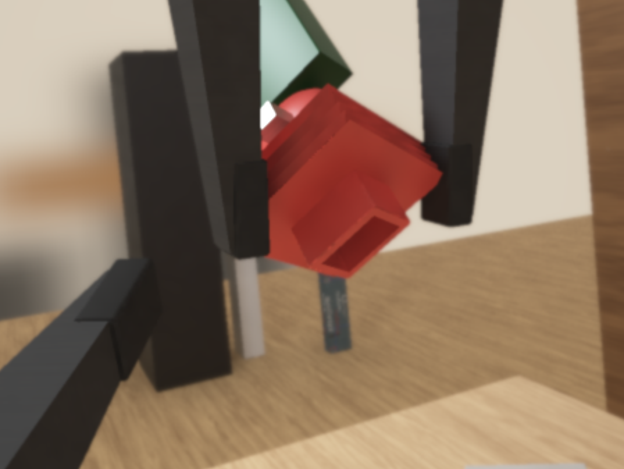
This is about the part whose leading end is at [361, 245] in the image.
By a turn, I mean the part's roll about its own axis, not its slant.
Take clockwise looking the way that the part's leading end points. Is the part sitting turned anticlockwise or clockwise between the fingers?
anticlockwise
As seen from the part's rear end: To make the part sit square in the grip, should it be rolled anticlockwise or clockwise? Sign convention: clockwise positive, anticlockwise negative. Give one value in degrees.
30.1
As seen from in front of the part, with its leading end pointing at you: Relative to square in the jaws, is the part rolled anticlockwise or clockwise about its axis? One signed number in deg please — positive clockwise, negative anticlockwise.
30.1
